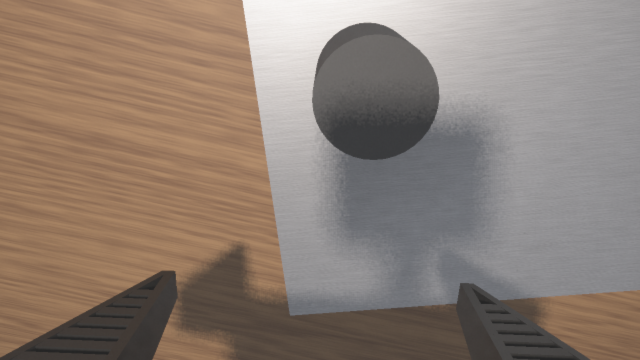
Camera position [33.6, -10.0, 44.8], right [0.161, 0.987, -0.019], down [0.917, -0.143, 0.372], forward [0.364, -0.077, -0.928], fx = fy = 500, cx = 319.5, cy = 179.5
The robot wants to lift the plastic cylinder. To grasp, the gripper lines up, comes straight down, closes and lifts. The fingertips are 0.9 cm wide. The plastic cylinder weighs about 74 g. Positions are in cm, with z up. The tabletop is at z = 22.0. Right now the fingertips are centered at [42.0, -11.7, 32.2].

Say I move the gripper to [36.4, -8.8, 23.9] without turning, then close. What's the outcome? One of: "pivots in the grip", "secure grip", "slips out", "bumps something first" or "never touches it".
secure grip
